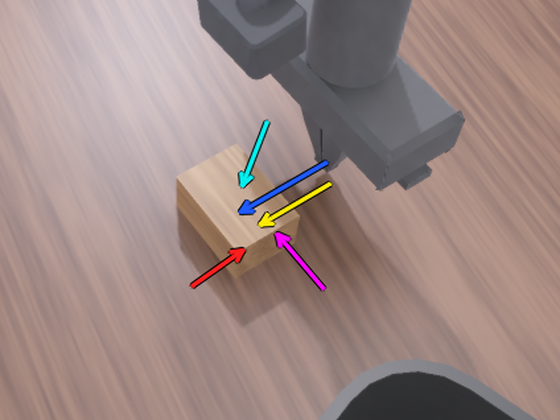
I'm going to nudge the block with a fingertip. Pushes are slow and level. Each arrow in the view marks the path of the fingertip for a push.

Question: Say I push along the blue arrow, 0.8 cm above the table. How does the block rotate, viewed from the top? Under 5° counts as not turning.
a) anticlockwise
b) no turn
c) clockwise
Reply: b
